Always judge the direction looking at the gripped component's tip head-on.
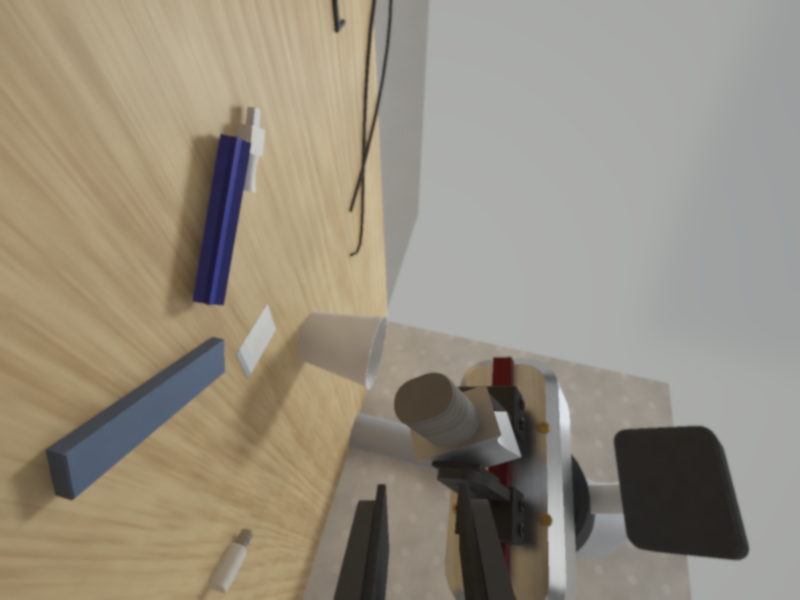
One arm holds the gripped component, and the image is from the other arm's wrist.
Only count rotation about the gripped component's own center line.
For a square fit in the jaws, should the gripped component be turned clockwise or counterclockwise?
clockwise
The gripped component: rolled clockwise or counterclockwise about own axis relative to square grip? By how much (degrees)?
20° counterclockwise
